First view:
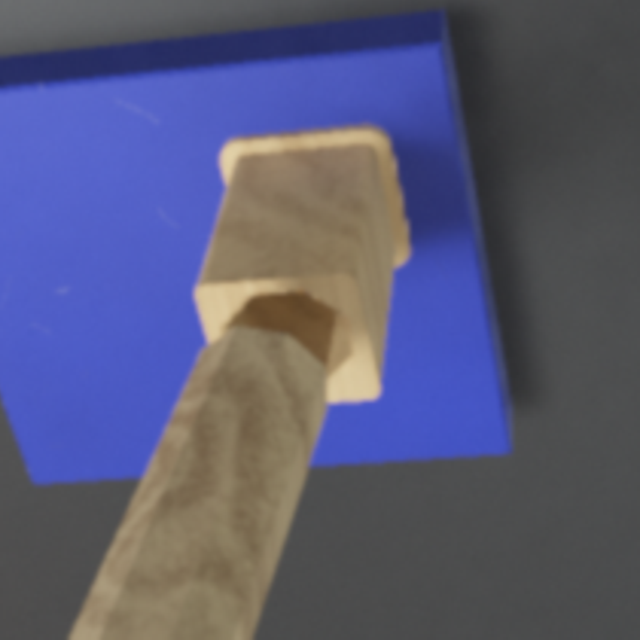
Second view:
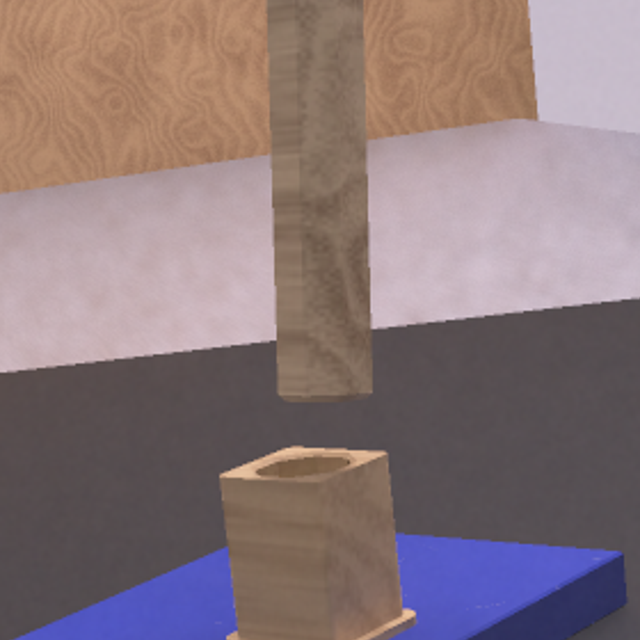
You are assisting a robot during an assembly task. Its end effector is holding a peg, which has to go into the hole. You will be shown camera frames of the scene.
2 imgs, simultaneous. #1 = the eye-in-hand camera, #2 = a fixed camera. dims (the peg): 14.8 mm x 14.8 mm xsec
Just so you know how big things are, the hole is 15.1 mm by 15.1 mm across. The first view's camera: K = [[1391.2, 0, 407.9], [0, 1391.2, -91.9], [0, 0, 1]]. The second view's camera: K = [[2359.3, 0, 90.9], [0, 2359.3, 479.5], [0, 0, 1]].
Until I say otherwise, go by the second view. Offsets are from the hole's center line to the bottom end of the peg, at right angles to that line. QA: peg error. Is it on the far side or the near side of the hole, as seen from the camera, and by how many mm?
Near side, 3.9 mm

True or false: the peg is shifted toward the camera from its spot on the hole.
True

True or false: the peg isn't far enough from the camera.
True

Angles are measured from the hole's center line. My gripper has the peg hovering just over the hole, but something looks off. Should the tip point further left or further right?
Further right.

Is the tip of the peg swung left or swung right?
It's swung left.

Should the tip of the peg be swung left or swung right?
It should be swung right.

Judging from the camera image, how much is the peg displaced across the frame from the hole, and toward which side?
4.7 mm toward the right

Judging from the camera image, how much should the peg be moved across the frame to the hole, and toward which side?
4.7 mm toward the left

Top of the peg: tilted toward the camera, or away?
Away

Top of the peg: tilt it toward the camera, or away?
Toward

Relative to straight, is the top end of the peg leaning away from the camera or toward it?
It leans 7 degrees away from the camera.
